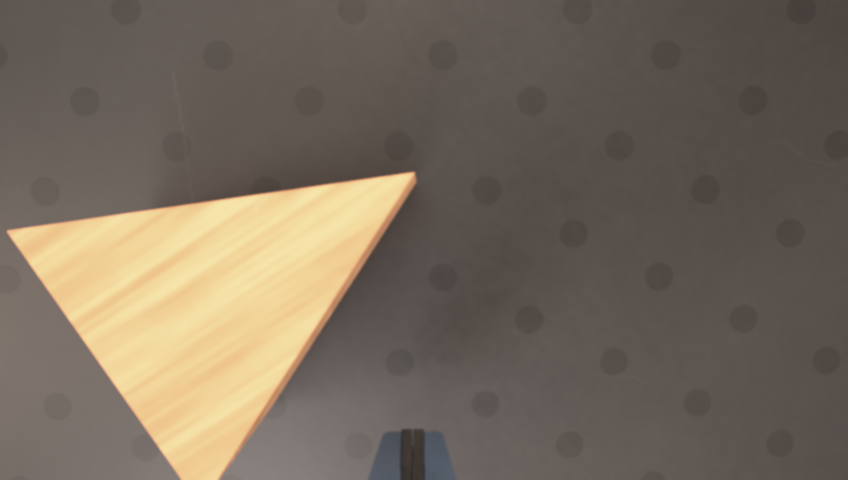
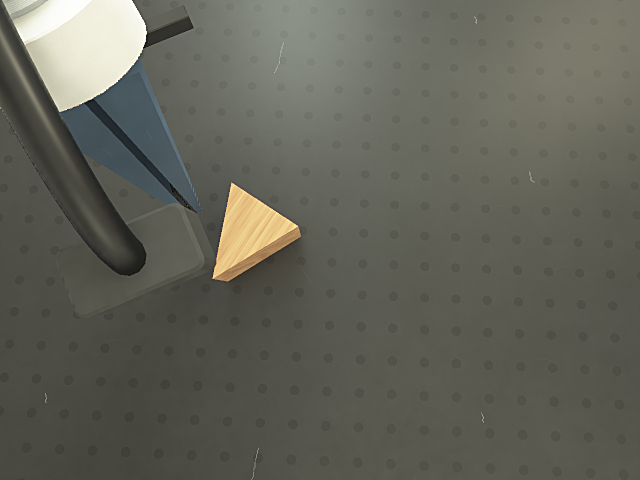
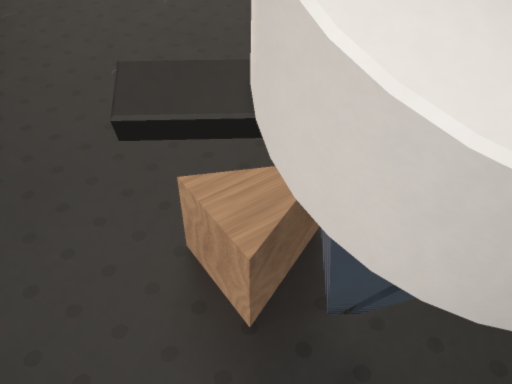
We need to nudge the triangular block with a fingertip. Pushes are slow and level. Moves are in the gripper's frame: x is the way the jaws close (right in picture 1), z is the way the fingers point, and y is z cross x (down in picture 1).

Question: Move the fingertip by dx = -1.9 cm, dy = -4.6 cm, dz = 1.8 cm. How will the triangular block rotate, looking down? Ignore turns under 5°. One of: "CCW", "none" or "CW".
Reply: CCW

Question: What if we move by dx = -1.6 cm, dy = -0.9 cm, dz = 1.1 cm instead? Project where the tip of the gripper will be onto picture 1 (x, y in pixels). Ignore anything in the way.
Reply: (342, 379)
